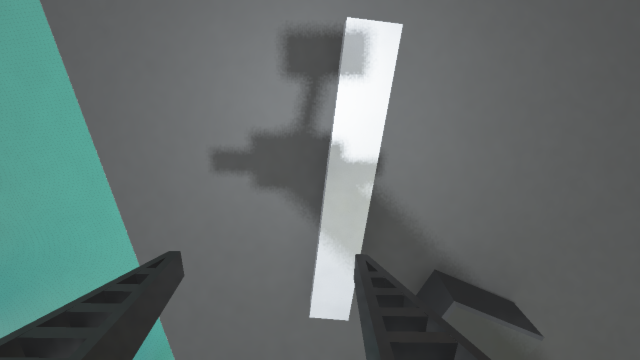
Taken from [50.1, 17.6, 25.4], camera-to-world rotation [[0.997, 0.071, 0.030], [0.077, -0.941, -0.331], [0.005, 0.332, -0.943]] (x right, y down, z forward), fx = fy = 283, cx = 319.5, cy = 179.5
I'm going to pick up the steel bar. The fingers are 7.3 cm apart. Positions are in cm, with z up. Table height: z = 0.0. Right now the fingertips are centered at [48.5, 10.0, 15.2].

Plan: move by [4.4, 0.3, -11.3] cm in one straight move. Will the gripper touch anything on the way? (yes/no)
no
